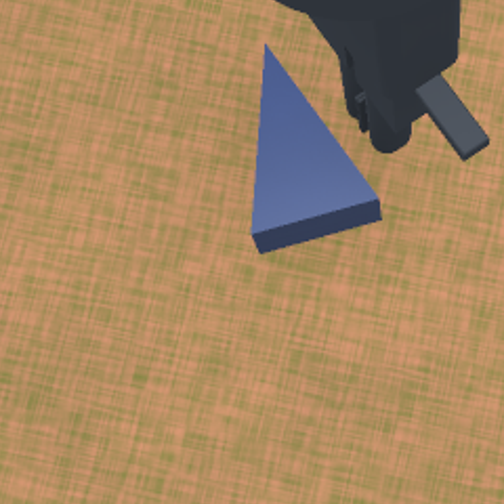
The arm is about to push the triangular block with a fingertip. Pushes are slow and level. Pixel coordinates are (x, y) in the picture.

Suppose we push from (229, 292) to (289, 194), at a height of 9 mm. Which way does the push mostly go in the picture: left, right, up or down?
up

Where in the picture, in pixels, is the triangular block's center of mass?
(301, 169)

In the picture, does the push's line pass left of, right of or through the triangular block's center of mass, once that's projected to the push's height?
Through it

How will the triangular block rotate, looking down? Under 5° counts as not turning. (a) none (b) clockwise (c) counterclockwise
a
